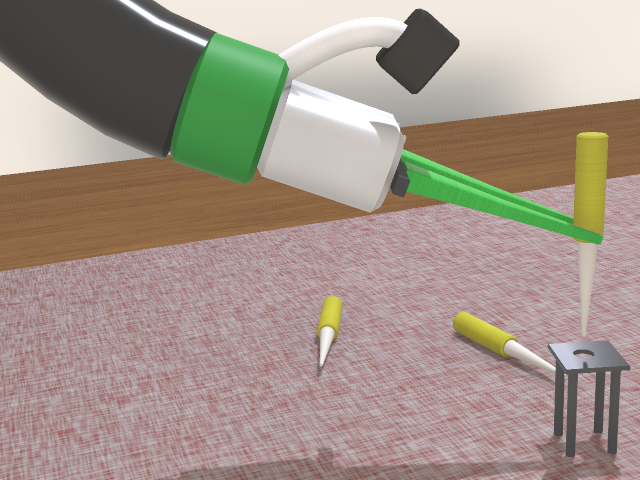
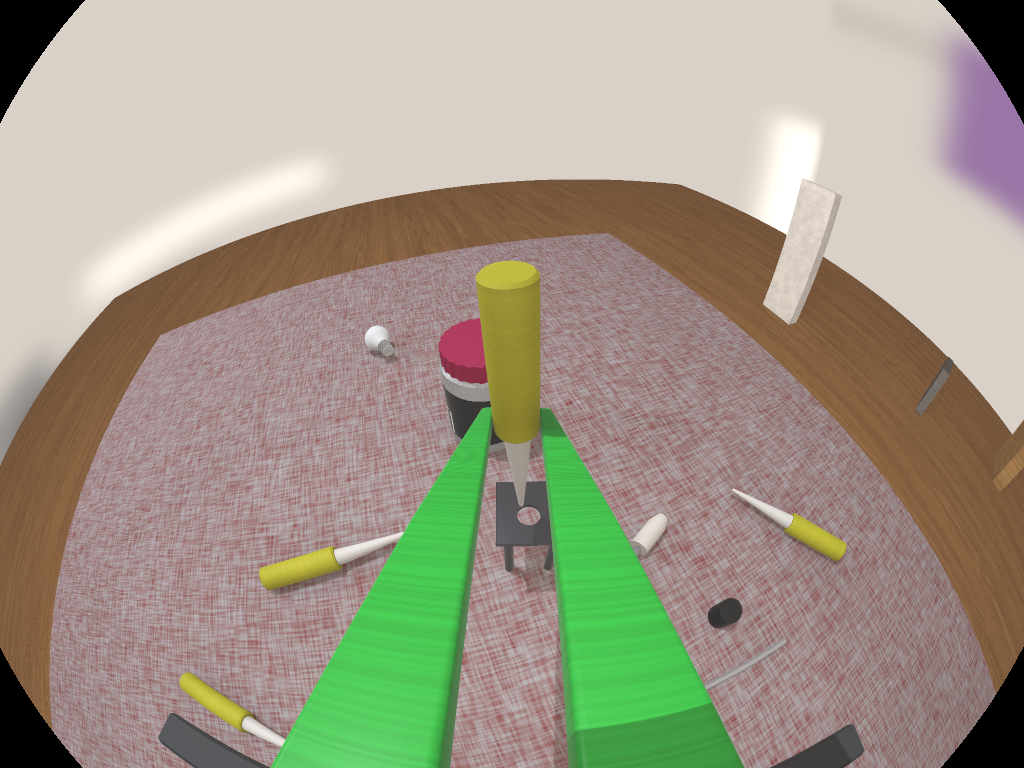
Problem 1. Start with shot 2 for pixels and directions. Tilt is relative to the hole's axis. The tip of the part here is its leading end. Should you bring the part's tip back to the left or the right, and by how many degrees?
The left, 2°
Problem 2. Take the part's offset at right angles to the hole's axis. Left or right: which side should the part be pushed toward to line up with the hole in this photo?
right
